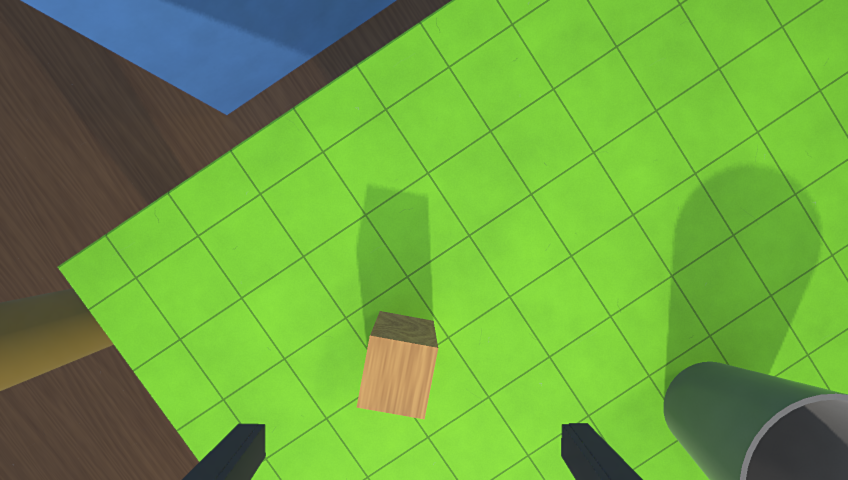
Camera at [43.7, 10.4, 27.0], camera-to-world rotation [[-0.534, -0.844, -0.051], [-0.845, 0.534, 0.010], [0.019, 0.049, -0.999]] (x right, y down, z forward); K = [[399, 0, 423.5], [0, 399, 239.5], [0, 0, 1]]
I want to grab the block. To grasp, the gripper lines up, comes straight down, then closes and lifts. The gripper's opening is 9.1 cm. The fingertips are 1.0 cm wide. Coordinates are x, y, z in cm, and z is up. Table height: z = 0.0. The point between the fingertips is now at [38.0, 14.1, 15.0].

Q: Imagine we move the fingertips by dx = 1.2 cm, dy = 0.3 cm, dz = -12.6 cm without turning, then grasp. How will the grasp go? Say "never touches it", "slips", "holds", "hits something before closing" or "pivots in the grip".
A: slips

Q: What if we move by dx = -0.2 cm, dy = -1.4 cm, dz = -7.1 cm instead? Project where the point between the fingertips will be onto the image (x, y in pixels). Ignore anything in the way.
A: [442, 348]

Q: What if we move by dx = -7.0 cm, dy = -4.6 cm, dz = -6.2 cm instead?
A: [575, 437]

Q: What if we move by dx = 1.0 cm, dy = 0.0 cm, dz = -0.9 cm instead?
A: [398, 400]

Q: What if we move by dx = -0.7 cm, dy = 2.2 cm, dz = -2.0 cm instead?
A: [372, 457]
